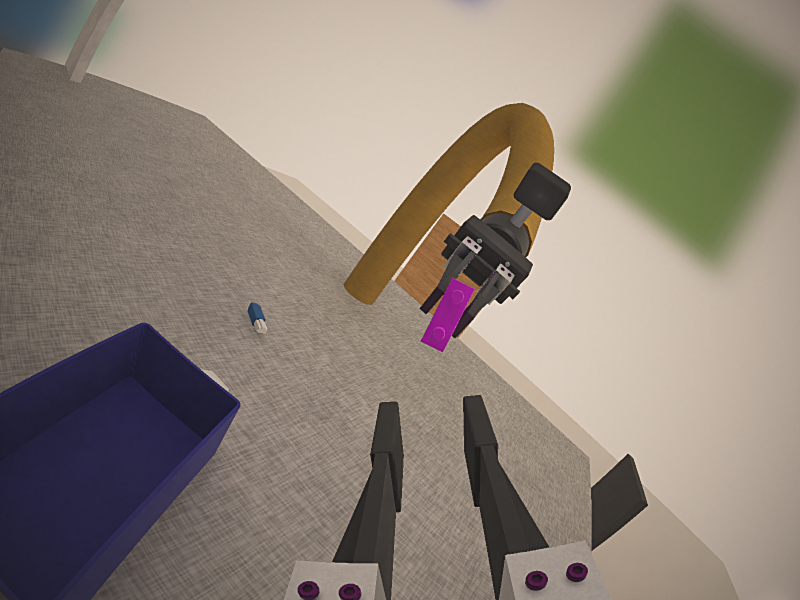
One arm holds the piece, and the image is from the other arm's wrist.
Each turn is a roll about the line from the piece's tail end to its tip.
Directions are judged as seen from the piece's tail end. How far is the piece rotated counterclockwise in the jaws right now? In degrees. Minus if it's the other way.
-13
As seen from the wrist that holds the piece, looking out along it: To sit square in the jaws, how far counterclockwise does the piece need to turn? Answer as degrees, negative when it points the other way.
13
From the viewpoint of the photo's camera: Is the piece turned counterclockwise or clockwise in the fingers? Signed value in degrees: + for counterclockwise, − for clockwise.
13
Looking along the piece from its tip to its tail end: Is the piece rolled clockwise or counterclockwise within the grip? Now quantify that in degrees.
Counterclockwise, 13°
